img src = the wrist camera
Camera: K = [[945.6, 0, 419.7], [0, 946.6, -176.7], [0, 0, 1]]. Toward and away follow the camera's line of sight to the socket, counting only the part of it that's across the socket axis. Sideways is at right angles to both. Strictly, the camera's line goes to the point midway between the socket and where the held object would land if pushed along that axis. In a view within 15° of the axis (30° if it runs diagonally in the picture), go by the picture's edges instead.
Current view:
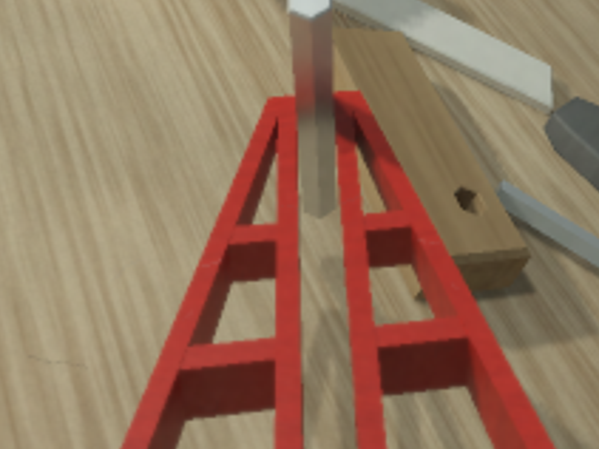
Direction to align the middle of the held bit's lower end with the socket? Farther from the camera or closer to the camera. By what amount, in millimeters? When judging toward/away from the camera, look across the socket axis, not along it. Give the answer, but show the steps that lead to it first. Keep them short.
Tip at (319, 202), socket at (470, 200)
Gap along the axis ≈ 4.1 mm
Pushed straight in, it lands at (309, 218)
Its miss has a component of 108.7 px closer to the camera
Scale that way ≈ 3.6 px/mm
Offset = 108.7 / 3.6 = 30.2 mm
=> Farther, 30.2 mm
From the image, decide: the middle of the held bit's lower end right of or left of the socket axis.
Left
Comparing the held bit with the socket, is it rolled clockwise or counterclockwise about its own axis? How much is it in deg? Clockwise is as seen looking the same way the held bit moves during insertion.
Can't tell exactly from this view: probably between 22 deg clockwise and 11 deg counterclockwise. A closer look or another angle would help.
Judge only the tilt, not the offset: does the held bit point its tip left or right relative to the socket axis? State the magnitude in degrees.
Right, 11 deg
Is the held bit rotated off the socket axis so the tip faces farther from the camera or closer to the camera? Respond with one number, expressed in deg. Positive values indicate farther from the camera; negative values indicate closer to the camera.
30
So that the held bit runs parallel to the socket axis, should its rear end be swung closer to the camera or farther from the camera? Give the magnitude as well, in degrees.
Farther, 30 deg
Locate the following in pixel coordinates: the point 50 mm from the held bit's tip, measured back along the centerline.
(312, 46)
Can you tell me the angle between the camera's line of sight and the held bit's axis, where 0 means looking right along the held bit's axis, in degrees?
24 deg
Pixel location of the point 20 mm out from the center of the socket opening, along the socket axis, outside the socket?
(517, 128)
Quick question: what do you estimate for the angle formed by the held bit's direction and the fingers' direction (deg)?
69 deg
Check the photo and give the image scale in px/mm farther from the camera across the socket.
3.2
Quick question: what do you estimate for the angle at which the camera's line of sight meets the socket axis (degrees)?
53 deg
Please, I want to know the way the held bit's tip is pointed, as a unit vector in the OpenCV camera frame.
[-0.05, 0.71, 0.70]
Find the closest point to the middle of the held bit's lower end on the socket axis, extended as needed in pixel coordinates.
(479, 186)
